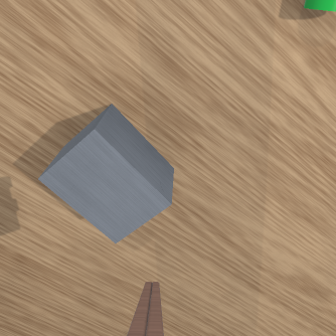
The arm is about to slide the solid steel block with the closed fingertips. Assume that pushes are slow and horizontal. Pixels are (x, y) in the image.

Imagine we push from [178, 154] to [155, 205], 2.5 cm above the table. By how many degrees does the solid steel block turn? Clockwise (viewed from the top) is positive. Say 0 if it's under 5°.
32
